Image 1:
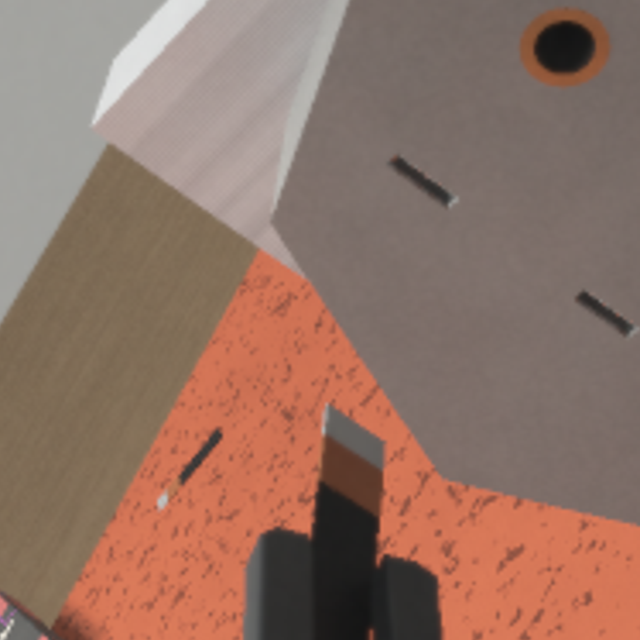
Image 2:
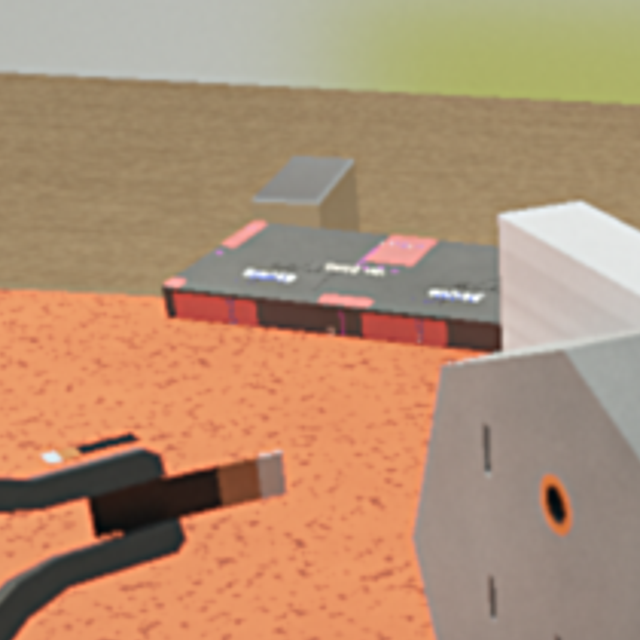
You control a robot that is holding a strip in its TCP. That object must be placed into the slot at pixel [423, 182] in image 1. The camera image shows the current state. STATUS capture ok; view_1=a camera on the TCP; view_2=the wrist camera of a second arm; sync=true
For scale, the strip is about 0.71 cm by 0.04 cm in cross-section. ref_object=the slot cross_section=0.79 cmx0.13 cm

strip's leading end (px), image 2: (284,472)

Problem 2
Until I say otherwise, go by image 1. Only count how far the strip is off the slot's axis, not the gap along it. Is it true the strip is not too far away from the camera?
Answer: No
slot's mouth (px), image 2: (486,449)

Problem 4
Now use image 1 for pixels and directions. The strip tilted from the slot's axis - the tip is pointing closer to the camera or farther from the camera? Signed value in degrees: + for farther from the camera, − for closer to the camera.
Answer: 0
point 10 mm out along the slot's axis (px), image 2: (428,463)
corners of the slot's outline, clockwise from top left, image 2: (483,424), (487,427), (489,474), (485,471)
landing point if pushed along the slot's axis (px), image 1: (371,236)
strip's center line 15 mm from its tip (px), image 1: (345,540)
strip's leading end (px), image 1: (355,424)
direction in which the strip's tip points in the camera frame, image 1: [0.09, -0.41, 0.91]
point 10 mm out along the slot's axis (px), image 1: (420,239)

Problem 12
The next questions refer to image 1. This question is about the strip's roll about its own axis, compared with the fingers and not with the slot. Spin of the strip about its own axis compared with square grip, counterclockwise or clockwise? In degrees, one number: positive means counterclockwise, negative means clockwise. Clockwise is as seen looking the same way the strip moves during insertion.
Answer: -21
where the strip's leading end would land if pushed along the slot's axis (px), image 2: (460,432)
